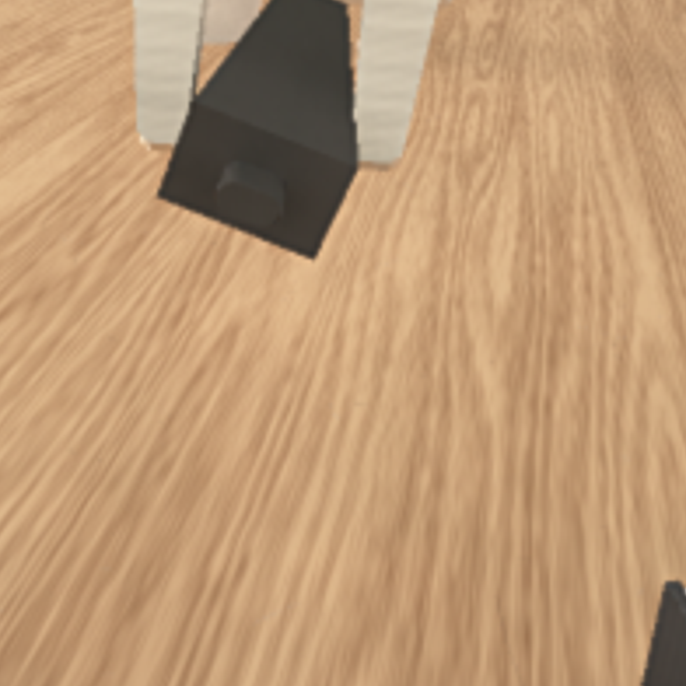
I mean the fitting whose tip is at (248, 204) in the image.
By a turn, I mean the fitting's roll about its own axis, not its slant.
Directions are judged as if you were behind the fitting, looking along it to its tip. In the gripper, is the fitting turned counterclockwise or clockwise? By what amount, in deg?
Counterclockwise, 18°
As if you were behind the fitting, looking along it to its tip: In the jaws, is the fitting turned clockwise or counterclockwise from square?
Counterclockwise
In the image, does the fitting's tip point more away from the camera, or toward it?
Toward
